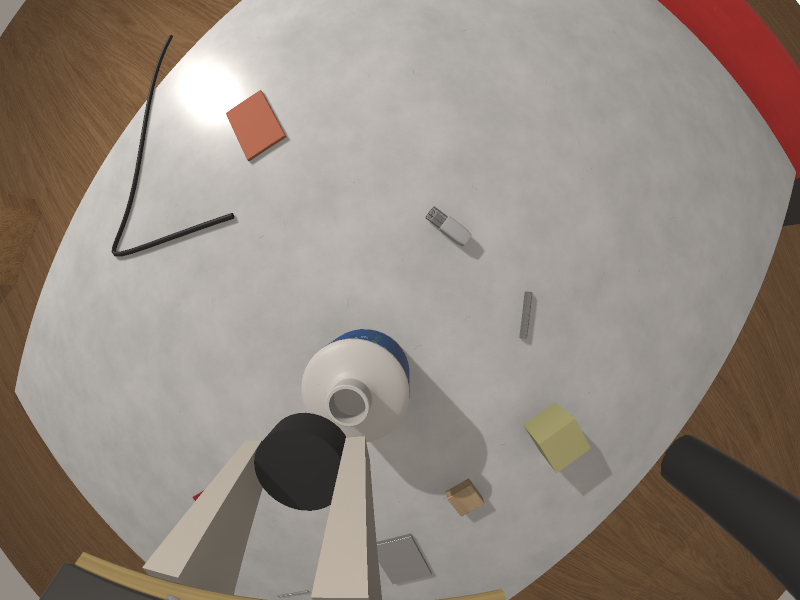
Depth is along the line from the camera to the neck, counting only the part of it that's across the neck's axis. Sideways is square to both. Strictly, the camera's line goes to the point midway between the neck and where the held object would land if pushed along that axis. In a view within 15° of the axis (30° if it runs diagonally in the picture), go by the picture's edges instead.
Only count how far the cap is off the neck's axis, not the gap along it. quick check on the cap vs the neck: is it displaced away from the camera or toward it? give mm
toward the camera, 10.5 mm
